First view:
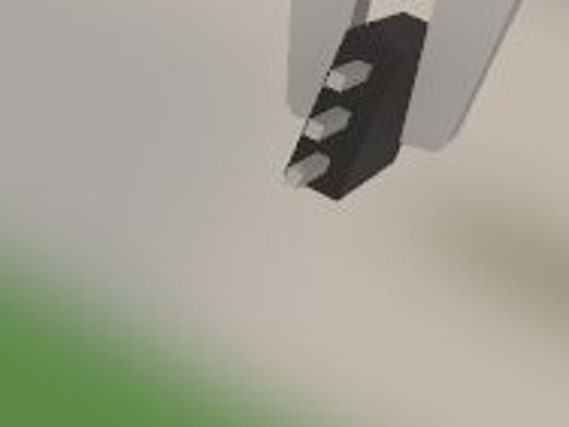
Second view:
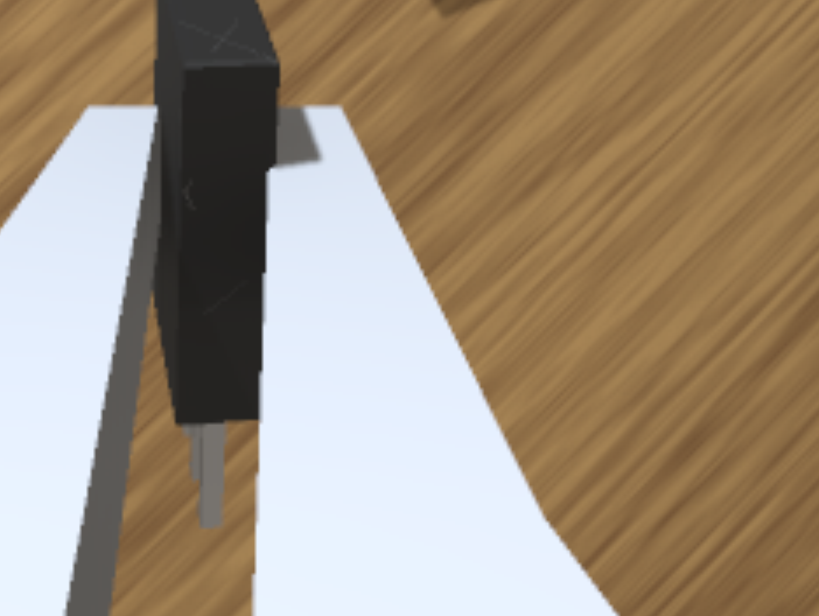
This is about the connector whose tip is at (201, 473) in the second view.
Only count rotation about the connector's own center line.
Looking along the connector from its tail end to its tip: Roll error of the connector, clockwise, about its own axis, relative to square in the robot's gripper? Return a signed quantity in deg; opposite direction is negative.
-10.2
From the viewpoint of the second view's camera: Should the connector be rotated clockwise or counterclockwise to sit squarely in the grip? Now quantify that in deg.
clockwise, 10.2 deg
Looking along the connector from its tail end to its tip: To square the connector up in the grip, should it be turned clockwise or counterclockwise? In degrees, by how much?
clockwise, 10.2 deg
